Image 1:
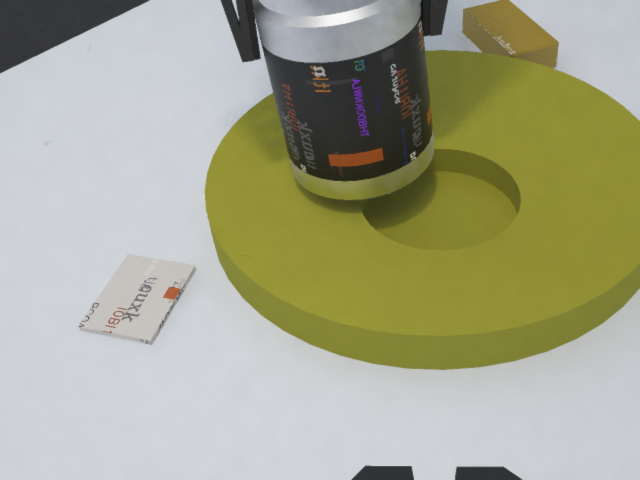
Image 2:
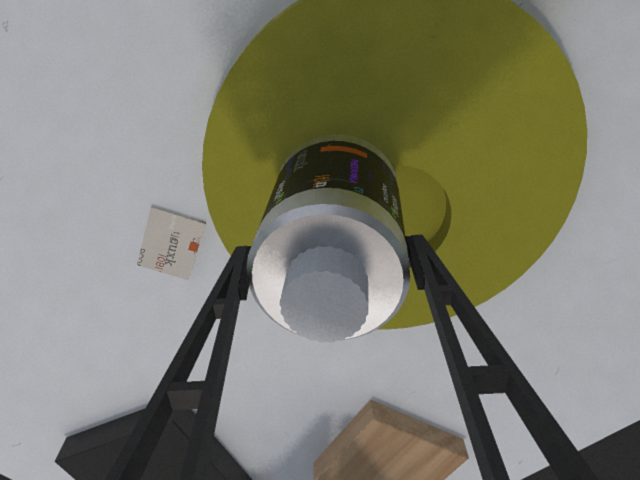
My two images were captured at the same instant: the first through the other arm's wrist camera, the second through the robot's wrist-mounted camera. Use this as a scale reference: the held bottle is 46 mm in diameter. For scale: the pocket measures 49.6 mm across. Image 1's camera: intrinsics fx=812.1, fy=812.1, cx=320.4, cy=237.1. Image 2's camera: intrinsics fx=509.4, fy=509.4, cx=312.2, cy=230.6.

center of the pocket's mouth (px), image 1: (439, 195)
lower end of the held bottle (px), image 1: (362, 158)
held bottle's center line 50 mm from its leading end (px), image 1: (338, 16)
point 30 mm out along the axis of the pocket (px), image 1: (440, 114)
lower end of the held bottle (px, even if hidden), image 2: (337, 190)
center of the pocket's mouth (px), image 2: (390, 221)
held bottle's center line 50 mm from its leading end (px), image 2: (329, 260)
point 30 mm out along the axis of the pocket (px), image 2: (400, 261)
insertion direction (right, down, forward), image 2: [0.00, -0.50, 0.87]
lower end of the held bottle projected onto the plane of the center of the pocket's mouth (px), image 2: (336, 185)
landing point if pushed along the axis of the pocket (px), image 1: (363, 171)
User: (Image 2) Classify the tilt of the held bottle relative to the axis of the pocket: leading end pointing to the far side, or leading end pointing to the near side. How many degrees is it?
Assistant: far side, 2°
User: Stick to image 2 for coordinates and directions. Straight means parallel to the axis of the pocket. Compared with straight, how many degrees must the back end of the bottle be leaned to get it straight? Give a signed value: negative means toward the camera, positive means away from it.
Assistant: +2°
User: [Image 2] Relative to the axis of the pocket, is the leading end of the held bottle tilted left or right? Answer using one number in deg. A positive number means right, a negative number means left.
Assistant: 5
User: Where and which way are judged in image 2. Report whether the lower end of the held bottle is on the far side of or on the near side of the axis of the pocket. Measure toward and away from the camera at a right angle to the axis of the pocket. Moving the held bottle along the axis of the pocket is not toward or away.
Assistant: near side
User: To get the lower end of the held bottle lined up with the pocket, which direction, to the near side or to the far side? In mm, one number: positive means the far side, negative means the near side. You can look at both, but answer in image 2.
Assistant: 20.5
